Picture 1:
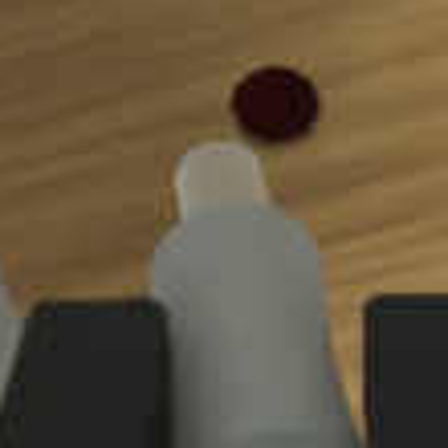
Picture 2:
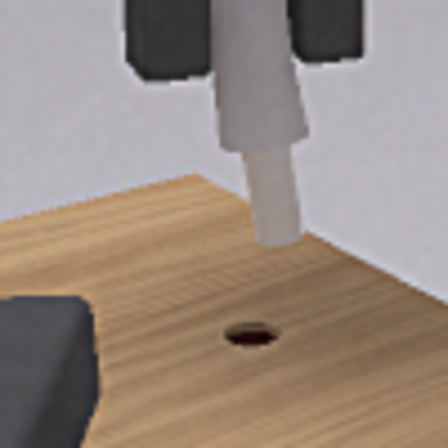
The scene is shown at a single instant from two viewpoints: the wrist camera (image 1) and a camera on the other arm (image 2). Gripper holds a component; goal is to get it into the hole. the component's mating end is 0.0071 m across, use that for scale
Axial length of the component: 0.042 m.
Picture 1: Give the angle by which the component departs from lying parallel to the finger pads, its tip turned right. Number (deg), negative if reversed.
-6
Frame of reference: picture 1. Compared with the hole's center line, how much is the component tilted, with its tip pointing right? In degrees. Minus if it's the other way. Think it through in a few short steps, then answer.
Tip at (219, 175)
30 mm back along its center line: (256, 397)
If it were straight, that would be at (204, 368)
The difference has a component of 53.0 px right
At about 15.03 px/mm, that's 53.0 / 15.03 = 3.5 mm
Its back end leans asin(3.5 / 30) = 7° that way, so its tip points left
Final answer: -7
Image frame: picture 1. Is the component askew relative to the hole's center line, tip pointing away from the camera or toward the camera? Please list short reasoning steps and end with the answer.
If it were straight, the component would be seen about 25° from end-on
It's seen about 30° from end-on
Its back end leans 30 - 25 = 5° away from the camera, so its tip points toward the camera
Final answer: toward
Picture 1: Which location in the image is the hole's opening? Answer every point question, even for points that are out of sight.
(275, 108)
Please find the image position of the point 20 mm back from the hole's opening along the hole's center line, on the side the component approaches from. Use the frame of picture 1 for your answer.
(275, 206)
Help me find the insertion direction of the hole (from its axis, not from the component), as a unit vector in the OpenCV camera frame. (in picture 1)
[0.03, -0.40, 0.92]
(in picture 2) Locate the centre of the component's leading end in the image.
(280, 237)
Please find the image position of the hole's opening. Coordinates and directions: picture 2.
(251, 332)
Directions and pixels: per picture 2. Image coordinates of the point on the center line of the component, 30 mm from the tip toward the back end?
(248, 37)
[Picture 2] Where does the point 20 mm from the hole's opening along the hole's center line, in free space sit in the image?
(248, 207)
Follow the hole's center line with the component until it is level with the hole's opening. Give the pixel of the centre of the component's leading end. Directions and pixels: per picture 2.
(281, 328)
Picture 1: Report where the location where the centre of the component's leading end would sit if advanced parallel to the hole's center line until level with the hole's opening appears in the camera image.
(224, 106)
